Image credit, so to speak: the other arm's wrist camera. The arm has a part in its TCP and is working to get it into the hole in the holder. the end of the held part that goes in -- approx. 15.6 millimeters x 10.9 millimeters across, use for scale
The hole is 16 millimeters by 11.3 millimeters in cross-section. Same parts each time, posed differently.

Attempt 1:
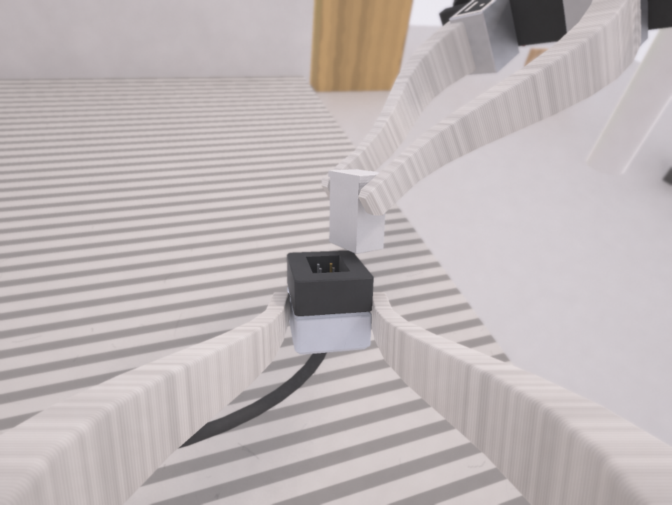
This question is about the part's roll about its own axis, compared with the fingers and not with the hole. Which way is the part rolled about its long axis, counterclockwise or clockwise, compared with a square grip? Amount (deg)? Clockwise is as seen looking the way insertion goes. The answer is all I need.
0°
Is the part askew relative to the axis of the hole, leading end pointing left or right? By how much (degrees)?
0°
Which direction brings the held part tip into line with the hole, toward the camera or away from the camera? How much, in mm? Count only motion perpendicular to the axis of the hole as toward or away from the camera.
toward, 9 mm
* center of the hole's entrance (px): [327, 263]
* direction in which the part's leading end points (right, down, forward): [-0.02, 0.96, 0.29]

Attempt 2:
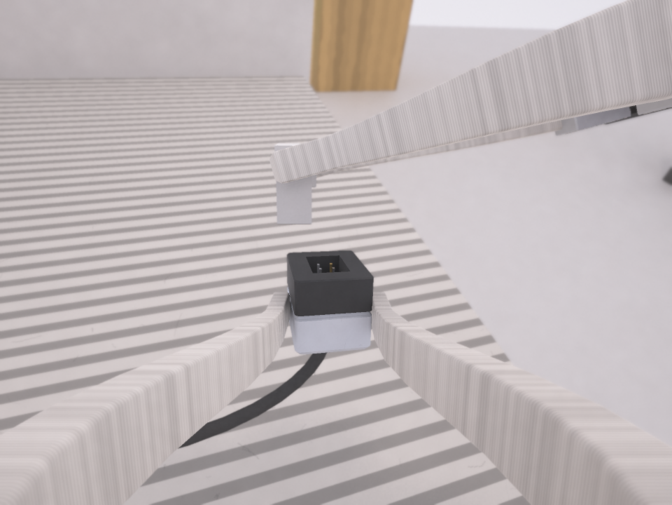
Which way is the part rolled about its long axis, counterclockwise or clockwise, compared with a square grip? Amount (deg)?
counterclockwise, 10°
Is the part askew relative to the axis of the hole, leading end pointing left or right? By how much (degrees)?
0°
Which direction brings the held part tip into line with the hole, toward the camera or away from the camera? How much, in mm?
toward, 12 mm
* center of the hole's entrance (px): [327, 263]
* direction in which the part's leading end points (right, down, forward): [-0.02, 0.96, 0.29]

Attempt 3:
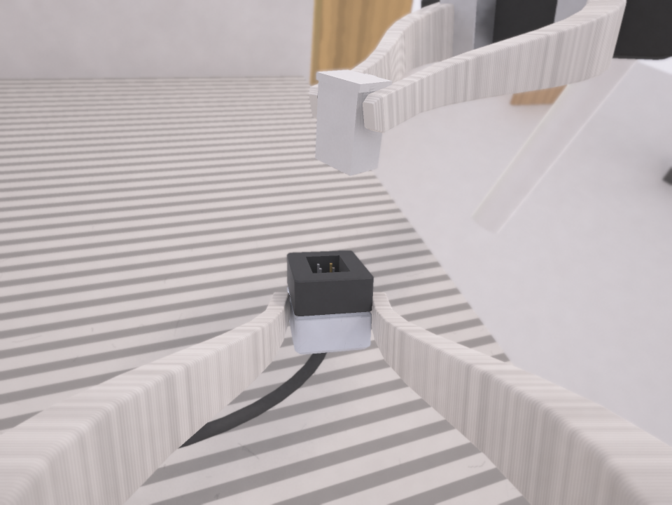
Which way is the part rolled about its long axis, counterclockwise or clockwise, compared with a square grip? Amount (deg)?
clockwise, 4°
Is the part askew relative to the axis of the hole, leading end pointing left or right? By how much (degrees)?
left, 3°
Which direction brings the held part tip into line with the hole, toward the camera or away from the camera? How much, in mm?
toward, 1 mm
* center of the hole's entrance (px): [327, 263]
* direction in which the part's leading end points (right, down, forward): [-0.06, 0.84, 0.54]

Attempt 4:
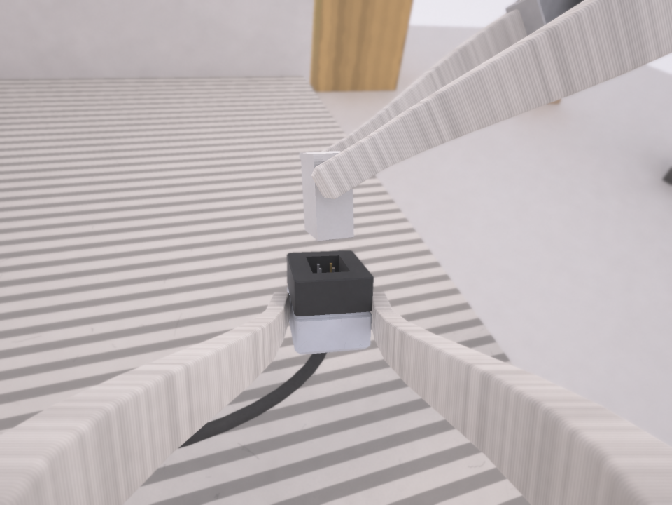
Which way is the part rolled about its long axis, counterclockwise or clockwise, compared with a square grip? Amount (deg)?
counterclockwise, 5°
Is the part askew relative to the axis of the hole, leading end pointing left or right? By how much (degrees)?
right, 3°
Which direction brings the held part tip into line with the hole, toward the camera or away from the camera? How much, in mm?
away, 2 mm
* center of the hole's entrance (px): [327, 263]
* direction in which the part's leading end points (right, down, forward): [0.04, 0.96, 0.27]
